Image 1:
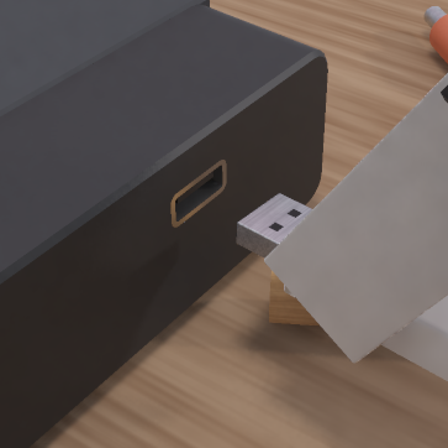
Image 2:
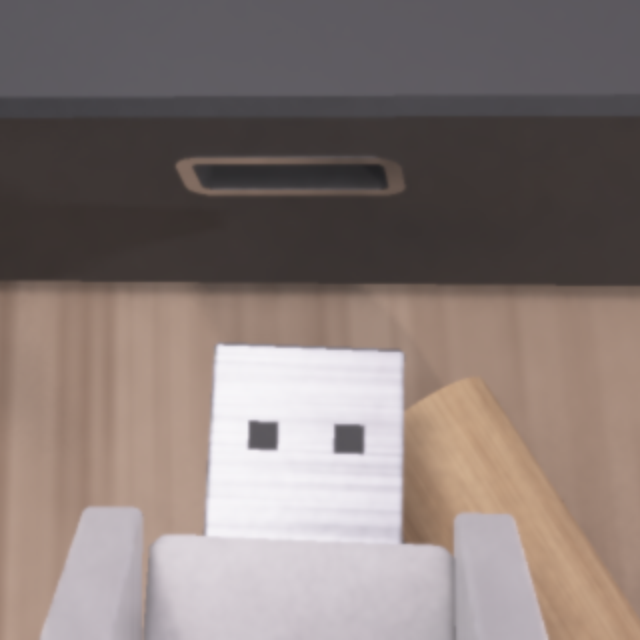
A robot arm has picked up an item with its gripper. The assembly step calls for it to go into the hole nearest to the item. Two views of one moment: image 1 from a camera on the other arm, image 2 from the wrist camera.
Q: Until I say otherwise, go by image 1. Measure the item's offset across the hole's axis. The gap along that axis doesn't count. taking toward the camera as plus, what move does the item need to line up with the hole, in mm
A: +1.4 mm
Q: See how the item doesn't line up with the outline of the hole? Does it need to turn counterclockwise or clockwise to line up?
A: counterclockwise
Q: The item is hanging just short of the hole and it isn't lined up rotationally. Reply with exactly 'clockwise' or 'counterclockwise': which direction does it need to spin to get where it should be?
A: counterclockwise
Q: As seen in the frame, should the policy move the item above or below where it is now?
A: Below
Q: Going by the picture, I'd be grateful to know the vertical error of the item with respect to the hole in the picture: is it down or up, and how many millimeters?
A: Up, 0.9 mm
